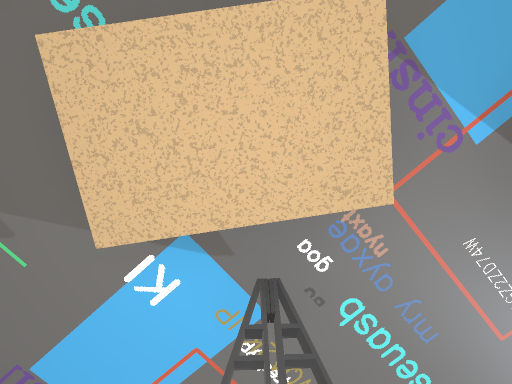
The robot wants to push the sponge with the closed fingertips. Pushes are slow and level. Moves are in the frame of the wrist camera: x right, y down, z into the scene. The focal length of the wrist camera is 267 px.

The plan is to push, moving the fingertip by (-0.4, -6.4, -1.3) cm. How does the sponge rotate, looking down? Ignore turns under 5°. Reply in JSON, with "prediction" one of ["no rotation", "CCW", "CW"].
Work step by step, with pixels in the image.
The push goes from (267, 283) to (259, 138).
In the image, it goes mostly up.
The center of mass is at (232, 128).
The push's line passes right of the center of mass.
Pushing up, right of the center of mass, turns it counterclockwise.
Answer: {"prediction": "CCW"}

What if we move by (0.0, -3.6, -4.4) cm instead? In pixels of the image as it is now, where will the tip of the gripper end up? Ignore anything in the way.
(274, 212)
